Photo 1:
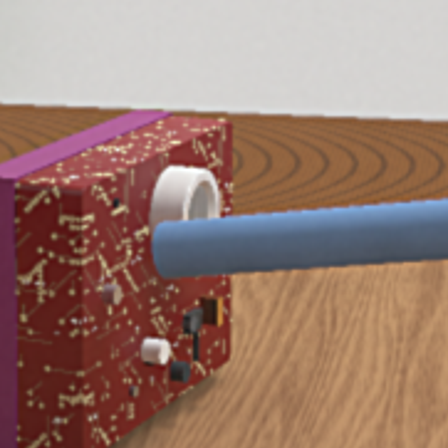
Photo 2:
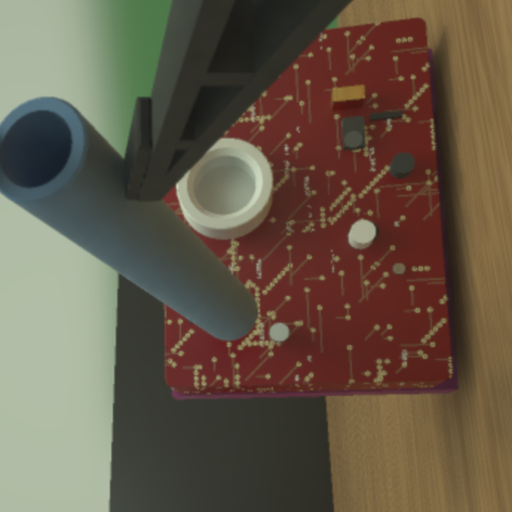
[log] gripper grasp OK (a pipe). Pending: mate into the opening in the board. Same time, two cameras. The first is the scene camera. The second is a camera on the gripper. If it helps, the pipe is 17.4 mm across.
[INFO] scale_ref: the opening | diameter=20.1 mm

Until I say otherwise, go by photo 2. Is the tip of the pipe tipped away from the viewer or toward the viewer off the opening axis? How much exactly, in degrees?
toward, 2°
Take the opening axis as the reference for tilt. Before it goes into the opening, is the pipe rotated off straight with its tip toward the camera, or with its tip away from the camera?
It's rotated with its tip toward the camera.
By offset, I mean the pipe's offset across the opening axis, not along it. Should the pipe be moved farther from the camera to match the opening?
Yes
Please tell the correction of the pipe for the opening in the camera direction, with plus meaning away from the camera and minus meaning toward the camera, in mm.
+44 mm
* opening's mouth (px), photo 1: (202, 216)
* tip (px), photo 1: (164, 250)
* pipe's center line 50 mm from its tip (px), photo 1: (316, 239)
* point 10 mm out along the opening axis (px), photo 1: (230, 219)
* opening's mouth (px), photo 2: (224, 182)
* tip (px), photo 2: (229, 312)
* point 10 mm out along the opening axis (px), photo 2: (222, 171)
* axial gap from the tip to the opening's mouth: 6 mm
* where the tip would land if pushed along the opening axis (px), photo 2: (230, 316)
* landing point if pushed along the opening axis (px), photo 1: (146, 248)
